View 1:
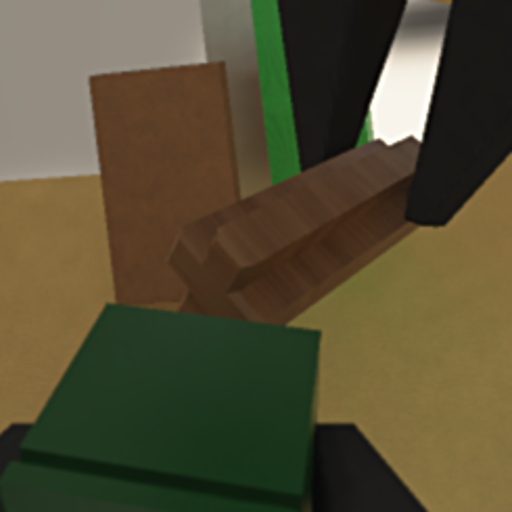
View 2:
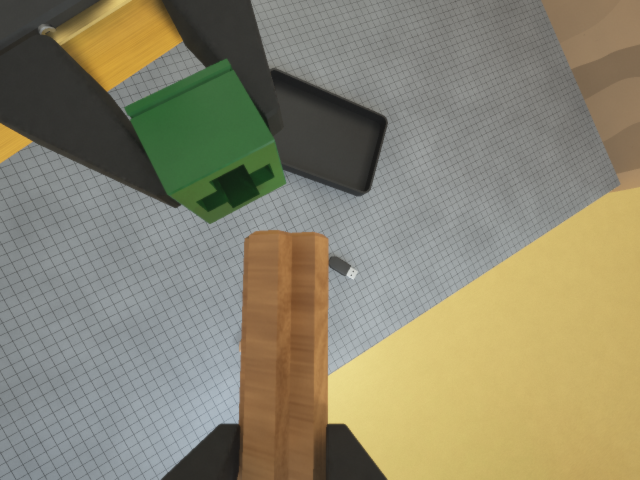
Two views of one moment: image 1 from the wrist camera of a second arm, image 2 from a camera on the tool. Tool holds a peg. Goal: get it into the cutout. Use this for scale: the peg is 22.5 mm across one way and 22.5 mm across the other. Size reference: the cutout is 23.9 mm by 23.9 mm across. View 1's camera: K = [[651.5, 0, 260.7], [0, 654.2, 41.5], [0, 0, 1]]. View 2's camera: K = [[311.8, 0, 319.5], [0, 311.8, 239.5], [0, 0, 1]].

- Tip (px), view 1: [207, 291]
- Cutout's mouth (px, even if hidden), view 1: [212, 403]
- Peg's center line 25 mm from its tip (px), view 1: [292, 242]
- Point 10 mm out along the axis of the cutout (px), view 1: [227, 353]
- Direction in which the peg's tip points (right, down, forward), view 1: [-0.64, 0.11, -0.76]
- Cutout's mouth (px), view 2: [237, 188]
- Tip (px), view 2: [286, 234]
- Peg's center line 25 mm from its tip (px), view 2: [284, 323]
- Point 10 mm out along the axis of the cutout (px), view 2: [252, 216]
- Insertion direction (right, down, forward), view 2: [-0.49, -0.85, 0.17]
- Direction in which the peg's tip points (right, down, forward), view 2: [0.01, -1.00, 0.10]
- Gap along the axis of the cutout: 2.05 cm
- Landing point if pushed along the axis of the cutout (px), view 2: [253, 175]
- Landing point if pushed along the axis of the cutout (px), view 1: [172, 381]
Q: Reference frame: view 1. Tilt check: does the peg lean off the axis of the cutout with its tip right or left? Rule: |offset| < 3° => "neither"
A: Left
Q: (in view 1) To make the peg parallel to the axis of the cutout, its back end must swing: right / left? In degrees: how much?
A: 30° left
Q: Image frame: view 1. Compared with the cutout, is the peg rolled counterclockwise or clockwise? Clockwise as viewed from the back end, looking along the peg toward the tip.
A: Counterclockwise
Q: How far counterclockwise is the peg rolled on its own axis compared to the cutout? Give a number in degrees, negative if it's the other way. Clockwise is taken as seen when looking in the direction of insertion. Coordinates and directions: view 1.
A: +26
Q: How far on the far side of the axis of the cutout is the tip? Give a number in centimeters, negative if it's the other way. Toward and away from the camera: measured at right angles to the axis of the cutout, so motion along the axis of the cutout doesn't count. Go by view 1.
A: -0.10
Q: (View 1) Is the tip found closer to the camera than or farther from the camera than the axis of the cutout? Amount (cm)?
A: 0.10 cm closer
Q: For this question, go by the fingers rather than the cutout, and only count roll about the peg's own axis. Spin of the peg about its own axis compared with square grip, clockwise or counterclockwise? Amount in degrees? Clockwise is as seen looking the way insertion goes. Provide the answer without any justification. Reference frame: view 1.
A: 25° counterclockwise
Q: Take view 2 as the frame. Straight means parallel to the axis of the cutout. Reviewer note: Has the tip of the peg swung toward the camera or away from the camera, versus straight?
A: The tip has swung 7° toward the camera.
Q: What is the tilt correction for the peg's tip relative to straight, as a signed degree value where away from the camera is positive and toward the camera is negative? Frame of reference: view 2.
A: +7°
